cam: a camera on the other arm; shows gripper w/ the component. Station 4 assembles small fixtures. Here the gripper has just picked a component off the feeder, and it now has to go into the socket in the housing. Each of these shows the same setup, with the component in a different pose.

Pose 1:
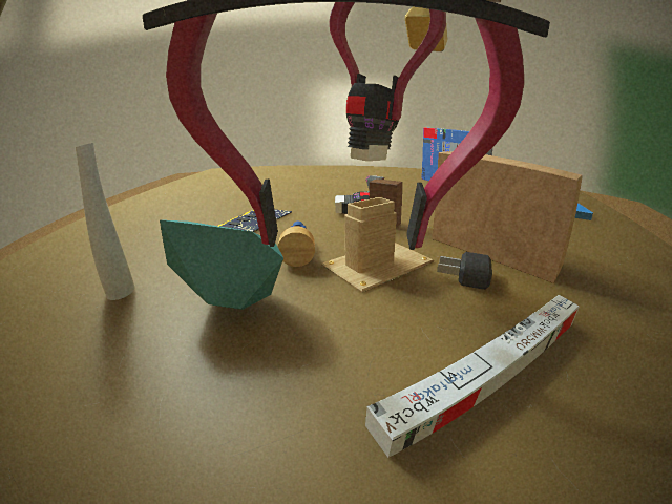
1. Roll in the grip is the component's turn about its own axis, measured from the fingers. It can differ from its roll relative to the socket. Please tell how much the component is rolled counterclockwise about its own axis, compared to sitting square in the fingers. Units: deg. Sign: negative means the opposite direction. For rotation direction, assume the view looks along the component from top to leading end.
-5

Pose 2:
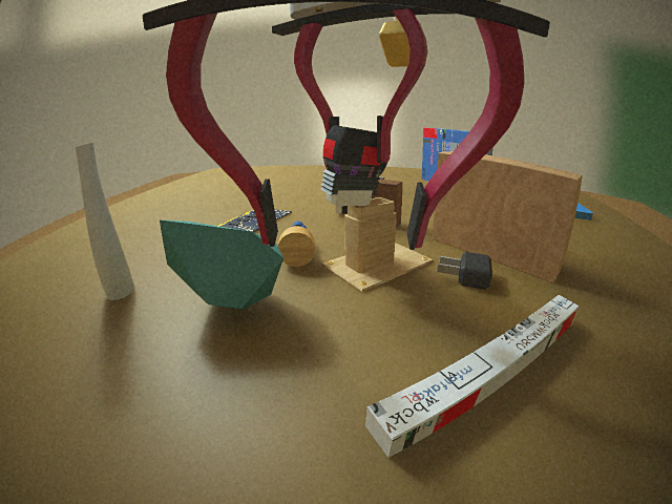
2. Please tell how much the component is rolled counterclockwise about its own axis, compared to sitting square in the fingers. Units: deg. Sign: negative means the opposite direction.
-29

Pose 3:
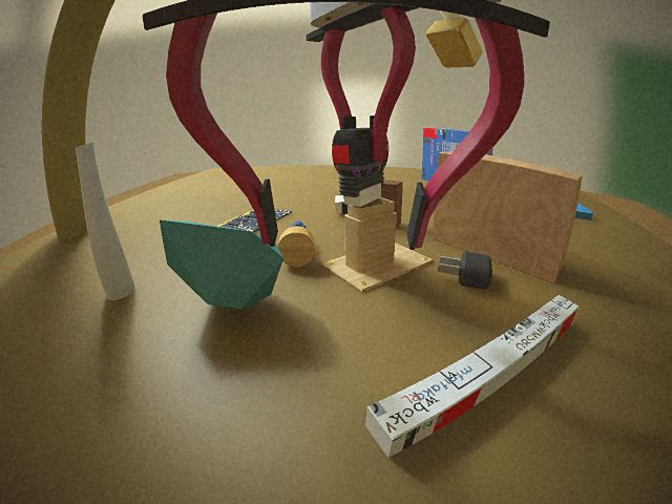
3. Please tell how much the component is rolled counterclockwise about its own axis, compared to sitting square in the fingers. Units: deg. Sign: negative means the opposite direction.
18

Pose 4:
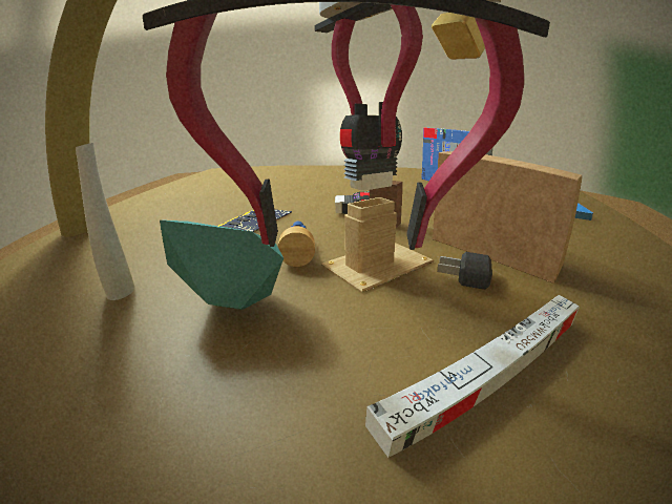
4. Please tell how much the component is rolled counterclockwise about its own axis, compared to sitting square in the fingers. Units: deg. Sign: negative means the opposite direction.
0

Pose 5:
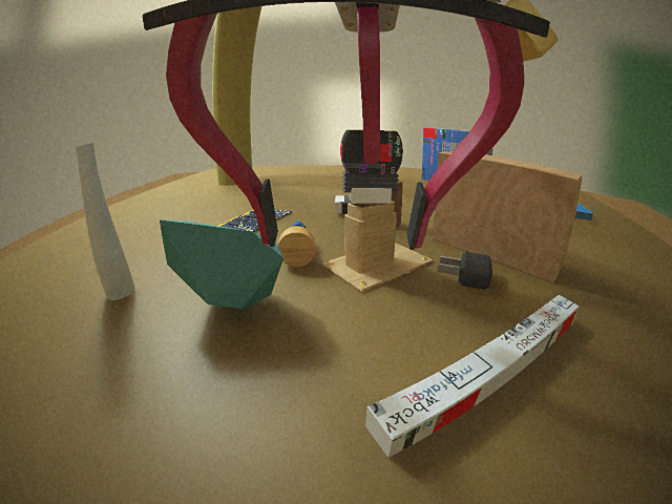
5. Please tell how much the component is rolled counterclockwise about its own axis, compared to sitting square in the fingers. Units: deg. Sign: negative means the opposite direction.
12

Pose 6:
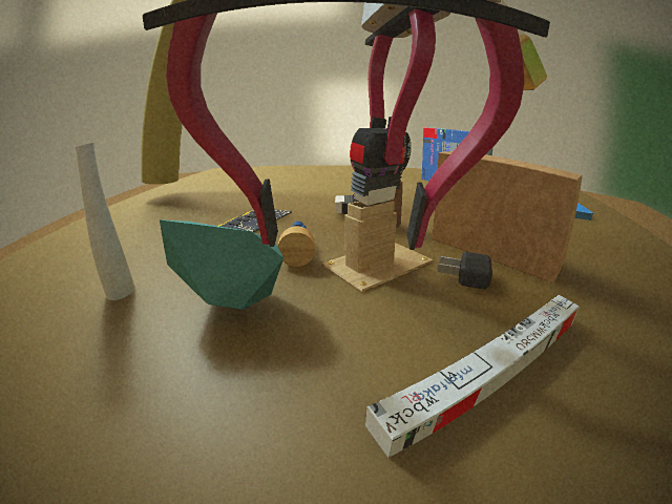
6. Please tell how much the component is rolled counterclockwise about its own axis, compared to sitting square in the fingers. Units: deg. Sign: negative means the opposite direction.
27

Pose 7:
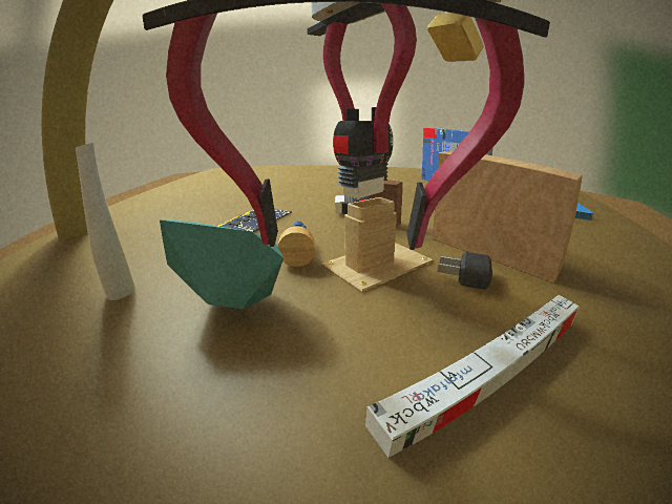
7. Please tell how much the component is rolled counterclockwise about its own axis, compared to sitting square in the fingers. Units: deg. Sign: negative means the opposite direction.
11

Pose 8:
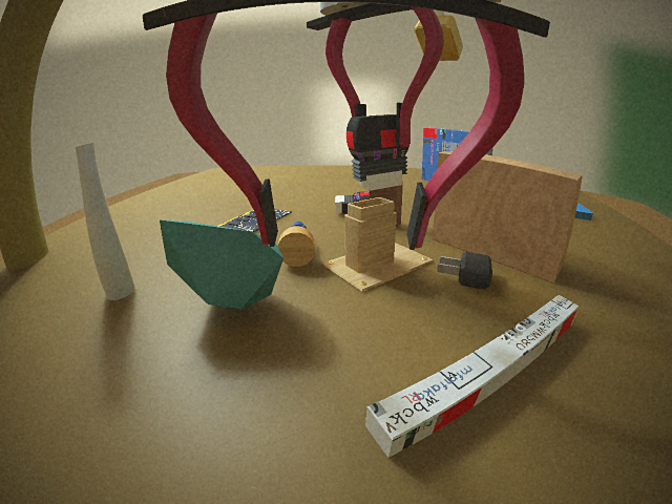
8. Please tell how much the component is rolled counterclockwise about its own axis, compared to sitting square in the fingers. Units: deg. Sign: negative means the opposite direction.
-29
